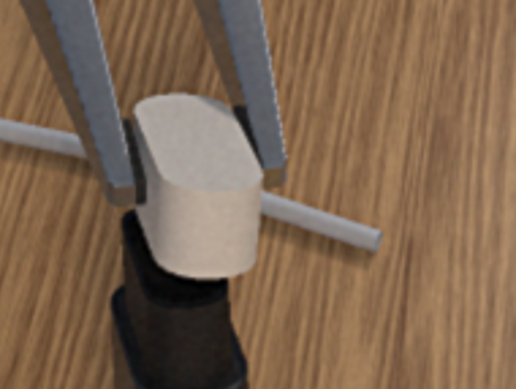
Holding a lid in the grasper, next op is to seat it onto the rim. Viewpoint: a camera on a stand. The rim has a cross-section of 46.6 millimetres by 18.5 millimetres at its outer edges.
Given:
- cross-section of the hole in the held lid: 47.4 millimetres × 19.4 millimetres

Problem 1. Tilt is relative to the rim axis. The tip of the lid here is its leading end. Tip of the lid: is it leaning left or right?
Left.
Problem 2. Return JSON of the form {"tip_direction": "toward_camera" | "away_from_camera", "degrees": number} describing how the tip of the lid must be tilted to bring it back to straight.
{"tip_direction": "away_from_camera", "degrees": 3}
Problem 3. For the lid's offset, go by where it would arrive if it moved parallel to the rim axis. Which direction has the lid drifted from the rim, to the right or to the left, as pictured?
It has drifted to the right.
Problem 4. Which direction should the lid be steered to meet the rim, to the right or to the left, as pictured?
It should be steered to the left.
